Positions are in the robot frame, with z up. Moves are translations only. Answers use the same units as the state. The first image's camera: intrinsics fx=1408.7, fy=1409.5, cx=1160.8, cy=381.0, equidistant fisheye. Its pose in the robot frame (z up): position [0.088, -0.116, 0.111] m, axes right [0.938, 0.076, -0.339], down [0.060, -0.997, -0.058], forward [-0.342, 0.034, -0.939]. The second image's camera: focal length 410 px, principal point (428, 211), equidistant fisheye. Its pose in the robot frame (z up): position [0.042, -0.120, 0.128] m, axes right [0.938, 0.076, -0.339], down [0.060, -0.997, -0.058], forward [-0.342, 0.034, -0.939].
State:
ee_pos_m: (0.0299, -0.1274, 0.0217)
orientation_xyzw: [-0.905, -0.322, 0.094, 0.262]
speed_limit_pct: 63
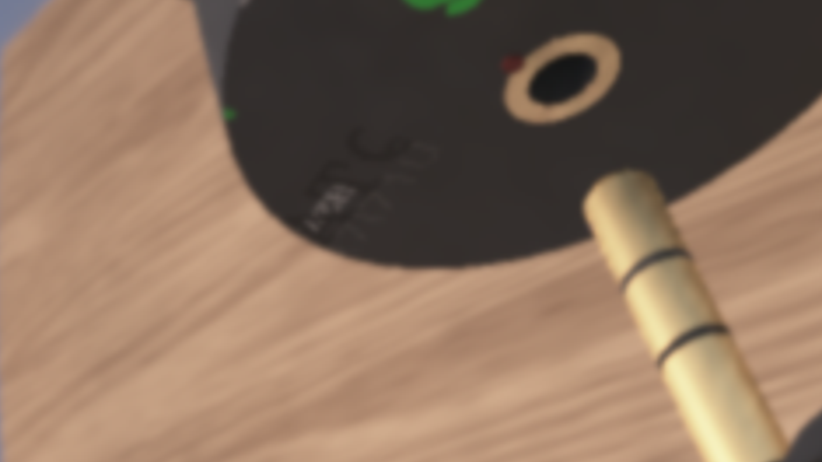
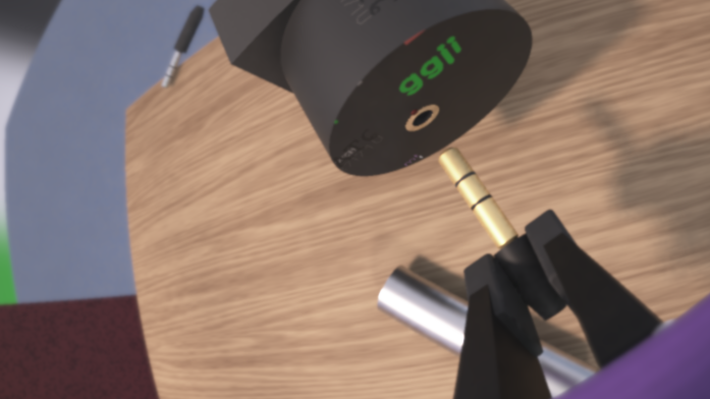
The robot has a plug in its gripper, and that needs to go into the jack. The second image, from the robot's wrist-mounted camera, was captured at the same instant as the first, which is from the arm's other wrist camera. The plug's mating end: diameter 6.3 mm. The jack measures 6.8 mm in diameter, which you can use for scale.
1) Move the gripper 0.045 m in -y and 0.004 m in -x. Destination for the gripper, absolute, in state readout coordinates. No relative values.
(0.0259, -0.1724, 0.0217)
